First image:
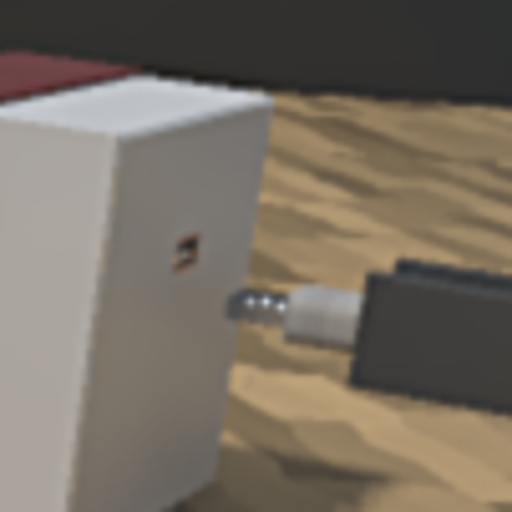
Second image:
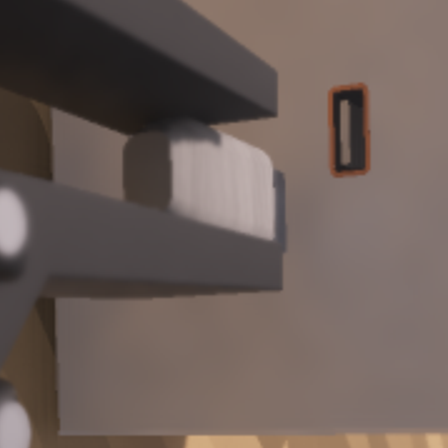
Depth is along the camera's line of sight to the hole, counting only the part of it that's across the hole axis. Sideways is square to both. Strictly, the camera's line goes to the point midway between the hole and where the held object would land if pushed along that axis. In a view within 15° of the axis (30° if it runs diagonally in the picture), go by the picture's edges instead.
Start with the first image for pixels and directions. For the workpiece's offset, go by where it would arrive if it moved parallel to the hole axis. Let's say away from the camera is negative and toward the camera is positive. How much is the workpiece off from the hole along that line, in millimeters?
-14.2 mm
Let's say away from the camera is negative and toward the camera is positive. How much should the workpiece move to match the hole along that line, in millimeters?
+14.2 mm
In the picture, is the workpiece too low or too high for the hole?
It's too low in the picture.
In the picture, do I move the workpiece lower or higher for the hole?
Move it higher in the picture.
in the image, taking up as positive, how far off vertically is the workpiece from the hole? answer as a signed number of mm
-7.8 mm
